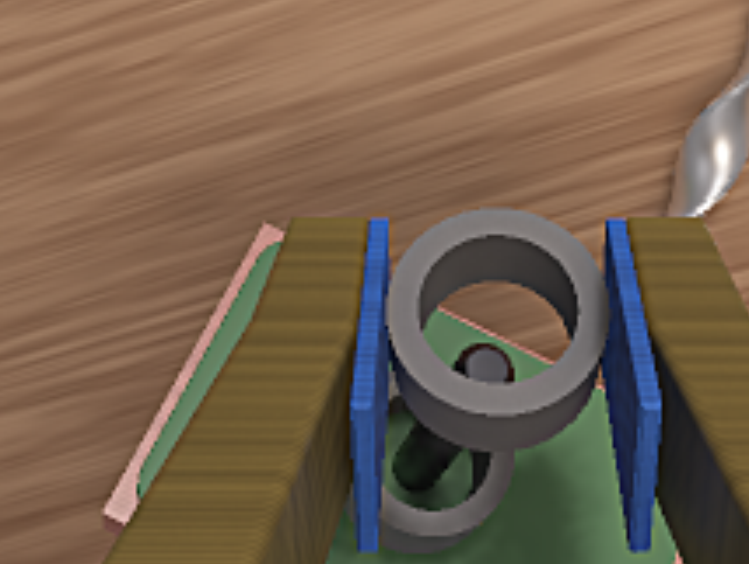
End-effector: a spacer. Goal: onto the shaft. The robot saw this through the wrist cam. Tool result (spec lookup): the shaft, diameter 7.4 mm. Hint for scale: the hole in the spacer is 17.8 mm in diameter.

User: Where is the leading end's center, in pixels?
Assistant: (495, 350)
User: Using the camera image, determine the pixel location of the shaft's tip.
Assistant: (487, 369)
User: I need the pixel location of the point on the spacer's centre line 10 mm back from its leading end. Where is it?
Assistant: (497, 315)
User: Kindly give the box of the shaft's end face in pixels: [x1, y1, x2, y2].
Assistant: [466, 348, 507, 389]
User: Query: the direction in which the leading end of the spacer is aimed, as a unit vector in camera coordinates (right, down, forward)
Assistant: [0.00, 0.55, 0.84]
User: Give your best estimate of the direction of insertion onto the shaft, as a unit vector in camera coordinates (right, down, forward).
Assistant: [-0.21, 0.49, 0.85]
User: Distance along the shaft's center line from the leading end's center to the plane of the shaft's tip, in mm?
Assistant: 4.6 mm
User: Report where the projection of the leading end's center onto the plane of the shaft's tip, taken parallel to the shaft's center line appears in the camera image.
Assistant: (486, 362)
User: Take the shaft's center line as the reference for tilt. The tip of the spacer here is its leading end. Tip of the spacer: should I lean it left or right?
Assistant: Left.
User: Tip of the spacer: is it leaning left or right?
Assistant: Right.
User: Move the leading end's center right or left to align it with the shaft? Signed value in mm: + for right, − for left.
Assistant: 0.0
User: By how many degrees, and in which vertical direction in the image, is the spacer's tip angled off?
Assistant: 3.4° down
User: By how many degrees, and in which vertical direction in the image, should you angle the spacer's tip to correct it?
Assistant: 3.4° up
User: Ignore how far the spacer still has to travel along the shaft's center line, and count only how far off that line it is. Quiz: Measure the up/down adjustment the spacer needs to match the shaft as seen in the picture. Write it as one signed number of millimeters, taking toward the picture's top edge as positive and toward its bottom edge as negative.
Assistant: -0.8 mm
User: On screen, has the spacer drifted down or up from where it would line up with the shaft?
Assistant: Up
